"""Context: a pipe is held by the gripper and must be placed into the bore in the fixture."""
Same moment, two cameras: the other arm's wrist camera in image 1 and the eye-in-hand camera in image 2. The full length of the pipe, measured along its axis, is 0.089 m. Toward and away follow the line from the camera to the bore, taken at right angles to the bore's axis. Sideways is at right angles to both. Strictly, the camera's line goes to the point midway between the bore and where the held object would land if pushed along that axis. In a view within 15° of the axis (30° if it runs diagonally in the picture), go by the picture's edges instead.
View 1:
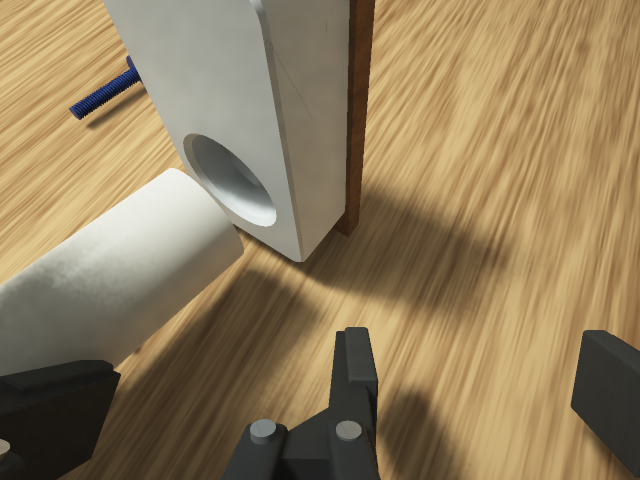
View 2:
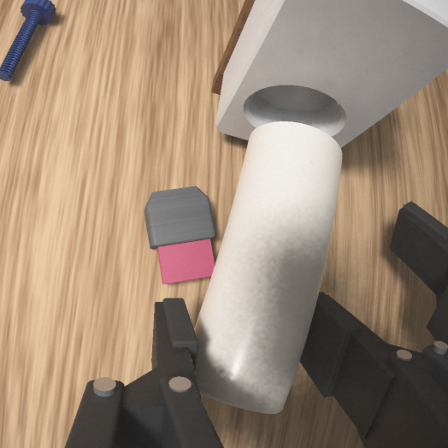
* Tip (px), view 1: (205, 214)
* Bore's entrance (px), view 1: (229, 183)
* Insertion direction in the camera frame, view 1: [0.58, -0.71, 0.41]
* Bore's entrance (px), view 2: (294, 116)
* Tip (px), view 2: (295, 150)
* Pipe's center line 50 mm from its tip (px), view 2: (266, 281)
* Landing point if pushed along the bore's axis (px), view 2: (297, 118)
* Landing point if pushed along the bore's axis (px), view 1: (233, 186)
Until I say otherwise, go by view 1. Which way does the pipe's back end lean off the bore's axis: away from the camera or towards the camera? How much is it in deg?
Away, 1°
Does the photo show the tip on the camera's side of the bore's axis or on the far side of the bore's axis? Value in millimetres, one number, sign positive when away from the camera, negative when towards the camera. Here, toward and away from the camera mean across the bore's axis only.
-0.6
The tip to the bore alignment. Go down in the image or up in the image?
Up
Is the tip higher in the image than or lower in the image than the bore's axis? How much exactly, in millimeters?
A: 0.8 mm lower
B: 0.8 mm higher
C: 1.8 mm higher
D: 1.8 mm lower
D
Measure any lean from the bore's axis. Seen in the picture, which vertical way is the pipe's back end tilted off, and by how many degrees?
Up, 6°
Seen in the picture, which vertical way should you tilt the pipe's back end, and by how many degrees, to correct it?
Down, 6°
